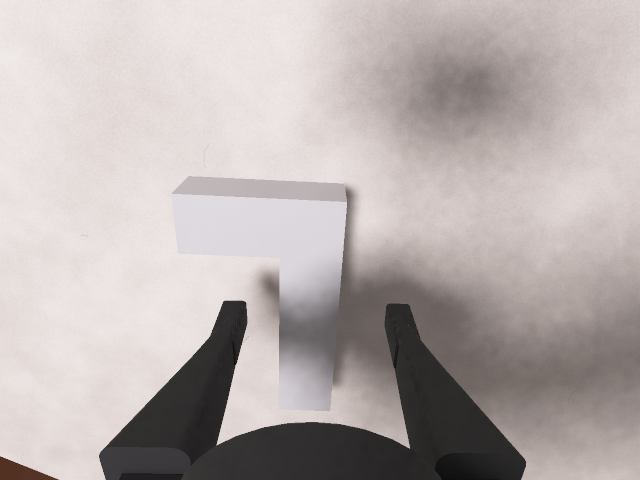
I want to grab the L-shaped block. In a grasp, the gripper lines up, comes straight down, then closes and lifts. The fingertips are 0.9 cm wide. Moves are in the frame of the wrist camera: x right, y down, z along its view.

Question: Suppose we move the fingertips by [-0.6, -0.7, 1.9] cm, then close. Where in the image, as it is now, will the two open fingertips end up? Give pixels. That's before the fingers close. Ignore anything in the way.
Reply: [241, 291] and [365, 293]

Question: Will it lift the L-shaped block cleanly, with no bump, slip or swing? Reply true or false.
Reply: true

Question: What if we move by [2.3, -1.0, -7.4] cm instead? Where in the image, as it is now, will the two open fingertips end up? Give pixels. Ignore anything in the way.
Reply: [289, 323] and [529, 328]

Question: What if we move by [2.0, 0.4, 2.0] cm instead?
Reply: [298, 314] and [422, 316]

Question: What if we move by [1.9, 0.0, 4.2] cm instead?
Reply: [297, 298] and [408, 300]

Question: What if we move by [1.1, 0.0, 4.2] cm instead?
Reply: [281, 298] and [392, 300]

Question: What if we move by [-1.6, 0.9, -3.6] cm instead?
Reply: [179, 359] and [354, 362]

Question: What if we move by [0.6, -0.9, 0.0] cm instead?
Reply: [260, 291] and [398, 294]

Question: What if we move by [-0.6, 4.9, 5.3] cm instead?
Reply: [252, 385] and [358, 386]

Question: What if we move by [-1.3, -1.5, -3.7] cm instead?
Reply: [187, 287] and [363, 290]
